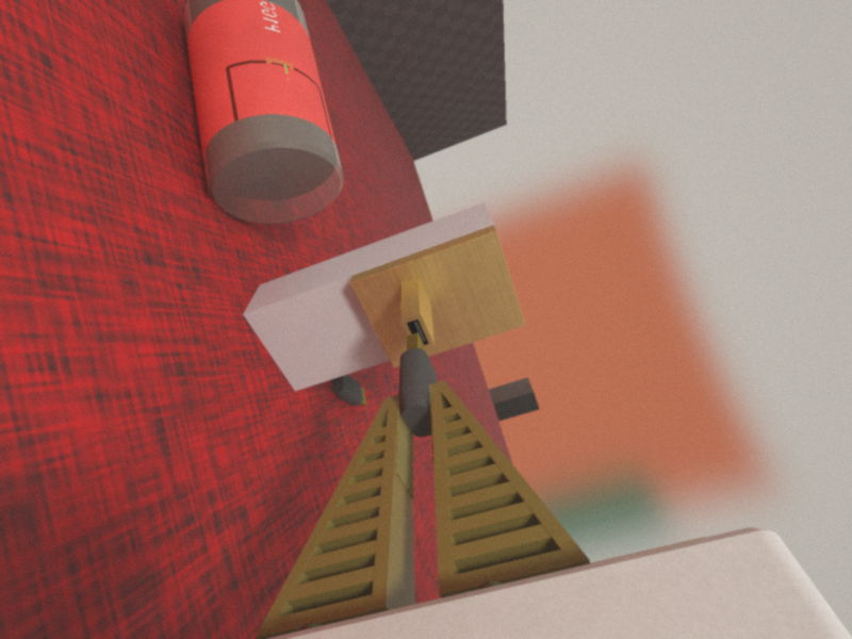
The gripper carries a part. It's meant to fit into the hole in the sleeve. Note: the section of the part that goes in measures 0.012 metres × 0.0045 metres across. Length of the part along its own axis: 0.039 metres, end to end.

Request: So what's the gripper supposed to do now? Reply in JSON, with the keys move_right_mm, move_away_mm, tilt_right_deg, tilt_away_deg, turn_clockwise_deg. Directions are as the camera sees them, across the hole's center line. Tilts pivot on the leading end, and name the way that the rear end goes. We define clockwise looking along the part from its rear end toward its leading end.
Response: {"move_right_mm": 0.1, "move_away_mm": -0.1, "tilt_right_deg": 0, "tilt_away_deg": 0, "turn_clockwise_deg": 0}
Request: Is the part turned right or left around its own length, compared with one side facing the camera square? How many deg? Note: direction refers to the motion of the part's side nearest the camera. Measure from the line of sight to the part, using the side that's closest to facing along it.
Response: Left, 20 degrees
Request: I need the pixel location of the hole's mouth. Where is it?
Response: (417, 333)
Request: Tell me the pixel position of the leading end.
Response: (417, 346)
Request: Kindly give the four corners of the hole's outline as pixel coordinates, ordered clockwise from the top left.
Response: (406, 322), (418, 318), (429, 343), (417, 347)
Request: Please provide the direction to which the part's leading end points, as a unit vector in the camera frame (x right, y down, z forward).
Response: [-0.03, -0.52, 0.85]
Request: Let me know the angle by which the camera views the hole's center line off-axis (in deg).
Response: 33 degrees
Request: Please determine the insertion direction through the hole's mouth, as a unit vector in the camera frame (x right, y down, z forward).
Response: [-0.03, -0.52, 0.85]
